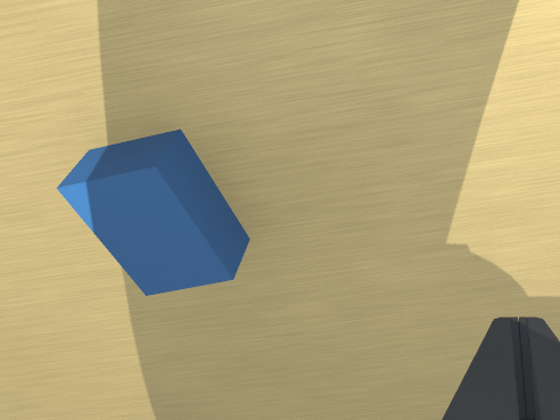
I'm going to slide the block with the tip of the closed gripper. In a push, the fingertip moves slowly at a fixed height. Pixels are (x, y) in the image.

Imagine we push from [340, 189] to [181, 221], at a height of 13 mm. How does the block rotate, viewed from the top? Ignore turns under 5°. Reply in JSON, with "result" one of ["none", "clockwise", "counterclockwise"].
{"result": "none"}
